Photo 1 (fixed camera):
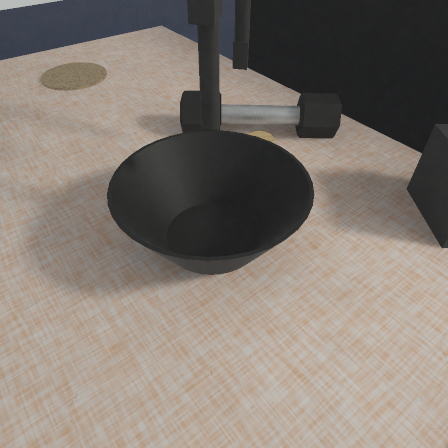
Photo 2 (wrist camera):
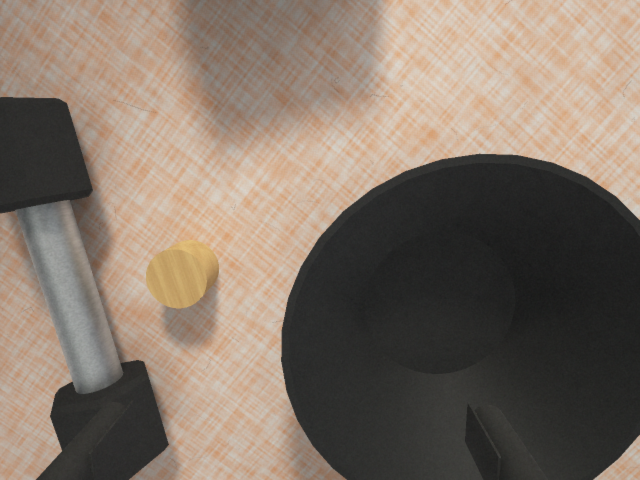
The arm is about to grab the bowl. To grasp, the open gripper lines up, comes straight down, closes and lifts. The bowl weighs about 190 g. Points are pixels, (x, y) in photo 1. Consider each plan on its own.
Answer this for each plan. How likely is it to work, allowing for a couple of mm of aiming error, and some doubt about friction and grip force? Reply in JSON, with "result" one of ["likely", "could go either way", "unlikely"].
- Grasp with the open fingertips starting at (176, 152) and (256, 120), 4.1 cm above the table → {"result": "unlikely"}
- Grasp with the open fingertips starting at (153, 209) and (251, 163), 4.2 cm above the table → {"result": "unlikely"}
